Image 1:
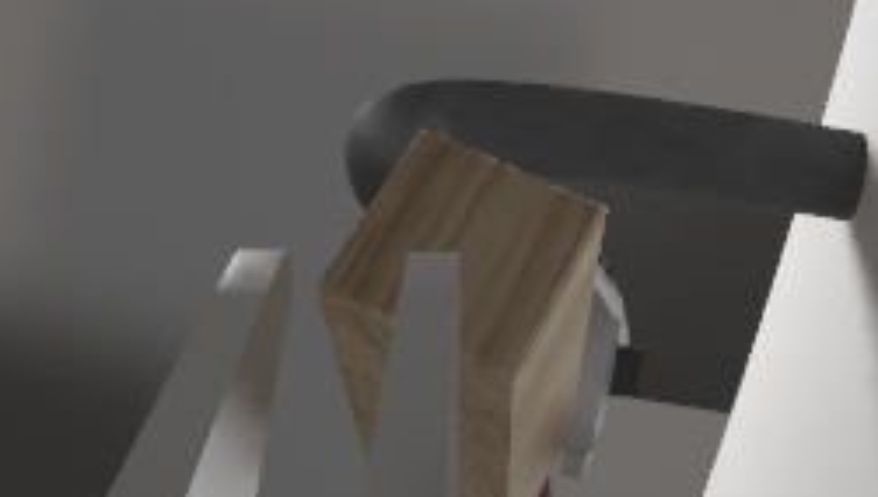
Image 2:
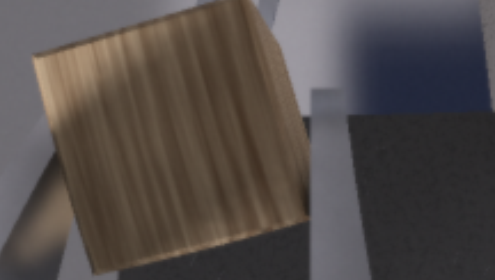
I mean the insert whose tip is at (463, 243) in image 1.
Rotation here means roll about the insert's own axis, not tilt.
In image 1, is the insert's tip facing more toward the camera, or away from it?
toward

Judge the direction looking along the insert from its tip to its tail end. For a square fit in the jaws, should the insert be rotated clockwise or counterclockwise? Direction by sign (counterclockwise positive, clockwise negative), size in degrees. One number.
16

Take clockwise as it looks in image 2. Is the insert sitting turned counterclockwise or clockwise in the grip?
counterclockwise

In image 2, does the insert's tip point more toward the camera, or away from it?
away

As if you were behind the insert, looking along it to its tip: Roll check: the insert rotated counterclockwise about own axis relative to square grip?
yes
